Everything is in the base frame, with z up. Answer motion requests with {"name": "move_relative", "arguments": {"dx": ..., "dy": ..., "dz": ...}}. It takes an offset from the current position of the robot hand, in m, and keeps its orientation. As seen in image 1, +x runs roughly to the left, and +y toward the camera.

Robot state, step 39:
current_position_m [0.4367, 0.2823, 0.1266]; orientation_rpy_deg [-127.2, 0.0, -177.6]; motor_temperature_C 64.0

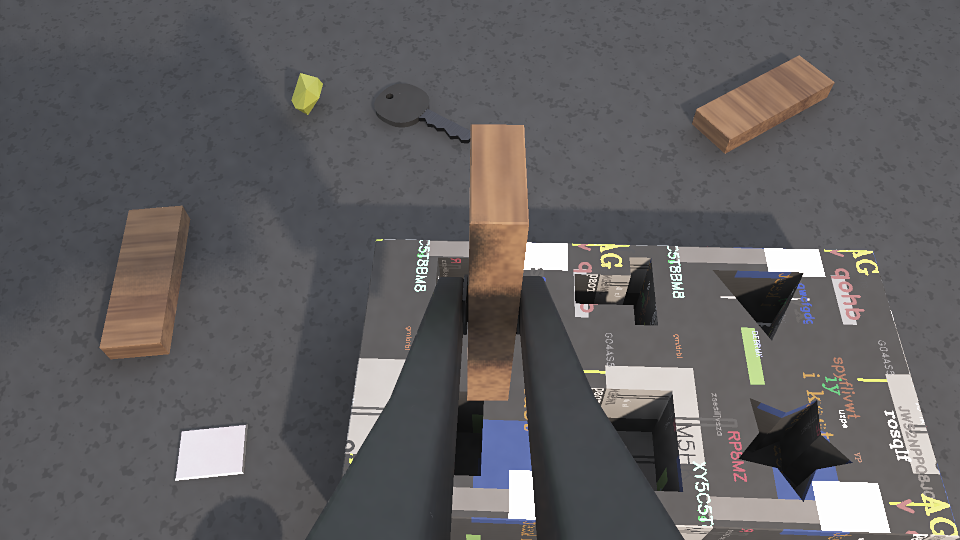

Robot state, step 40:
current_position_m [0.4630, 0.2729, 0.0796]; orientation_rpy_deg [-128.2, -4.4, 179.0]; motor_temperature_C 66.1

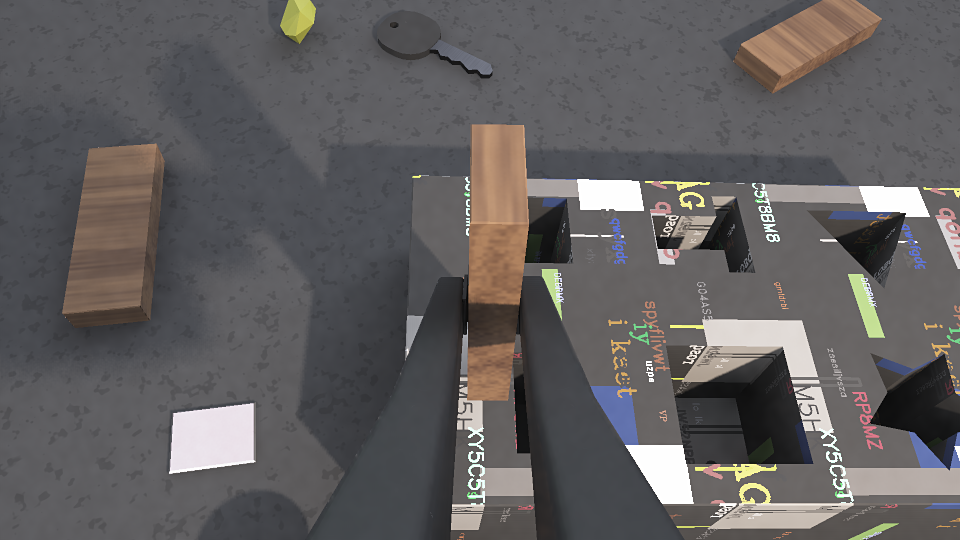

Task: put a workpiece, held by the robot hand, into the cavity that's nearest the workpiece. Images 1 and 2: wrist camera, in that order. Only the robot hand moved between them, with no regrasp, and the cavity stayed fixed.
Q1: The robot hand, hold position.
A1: {"name": "move_relative", "arguments": {"dx": 0.0000, "dy": 0.0000, "dz": 0.0000}}
